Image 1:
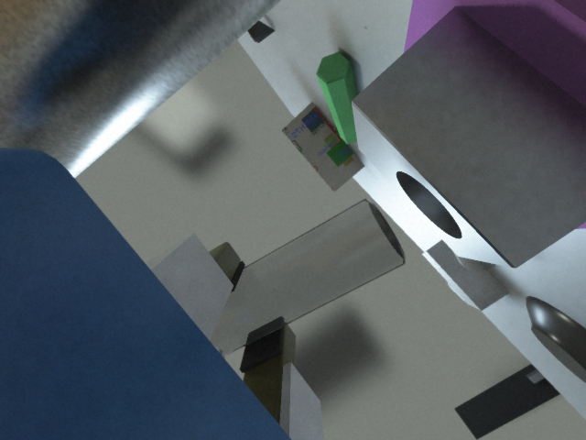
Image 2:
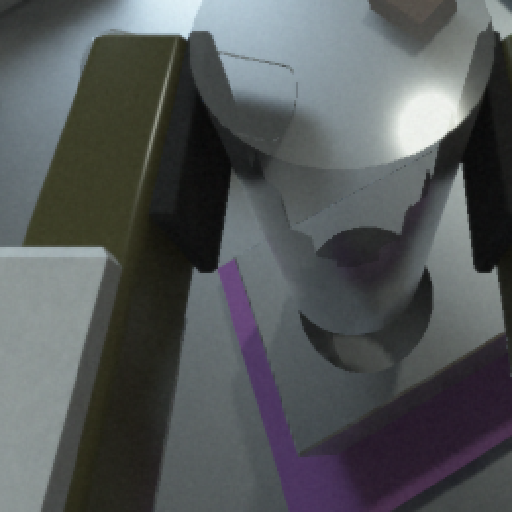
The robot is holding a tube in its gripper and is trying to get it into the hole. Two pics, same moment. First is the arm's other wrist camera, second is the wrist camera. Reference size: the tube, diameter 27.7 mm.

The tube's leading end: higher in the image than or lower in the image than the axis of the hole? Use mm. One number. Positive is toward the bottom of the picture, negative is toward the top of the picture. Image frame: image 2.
-3.3
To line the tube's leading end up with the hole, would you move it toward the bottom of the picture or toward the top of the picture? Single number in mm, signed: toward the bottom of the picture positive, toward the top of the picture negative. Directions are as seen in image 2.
3.3
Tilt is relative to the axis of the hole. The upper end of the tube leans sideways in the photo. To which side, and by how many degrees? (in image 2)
Right, 10°
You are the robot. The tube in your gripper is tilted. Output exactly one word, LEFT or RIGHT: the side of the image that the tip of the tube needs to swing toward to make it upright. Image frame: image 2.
RIGHT
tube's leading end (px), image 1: (386, 229)
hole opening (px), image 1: (426, 204)
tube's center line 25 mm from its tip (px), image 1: (326, 261)
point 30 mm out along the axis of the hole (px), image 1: (357, 257)
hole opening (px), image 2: (364, 294)
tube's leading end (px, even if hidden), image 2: (352, 260)
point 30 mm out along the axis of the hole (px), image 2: (336, 258)
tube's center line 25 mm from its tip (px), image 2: (351, 218)
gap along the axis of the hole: 15.5 mm
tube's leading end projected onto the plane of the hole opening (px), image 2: (365, 278)
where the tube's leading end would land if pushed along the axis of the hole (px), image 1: (421, 202)
